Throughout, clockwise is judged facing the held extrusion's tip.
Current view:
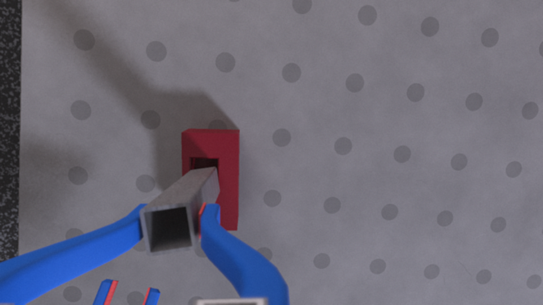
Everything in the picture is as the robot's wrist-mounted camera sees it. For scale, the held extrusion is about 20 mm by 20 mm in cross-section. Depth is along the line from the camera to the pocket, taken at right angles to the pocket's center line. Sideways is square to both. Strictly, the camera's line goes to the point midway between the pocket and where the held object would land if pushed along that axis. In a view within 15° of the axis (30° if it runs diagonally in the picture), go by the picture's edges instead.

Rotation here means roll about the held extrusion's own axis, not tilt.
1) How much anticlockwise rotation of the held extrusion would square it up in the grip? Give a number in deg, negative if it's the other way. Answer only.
9

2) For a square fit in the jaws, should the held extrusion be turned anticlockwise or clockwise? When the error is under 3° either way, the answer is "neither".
Anticlockwise
